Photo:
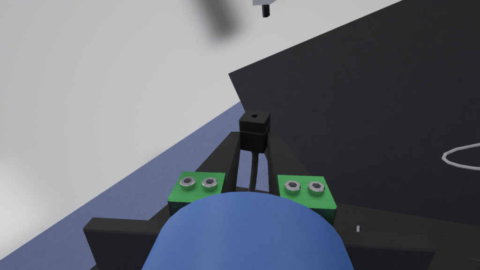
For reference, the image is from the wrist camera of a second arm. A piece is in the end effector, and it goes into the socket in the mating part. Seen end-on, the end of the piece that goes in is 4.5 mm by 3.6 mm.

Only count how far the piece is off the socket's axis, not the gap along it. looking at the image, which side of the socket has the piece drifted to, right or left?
right
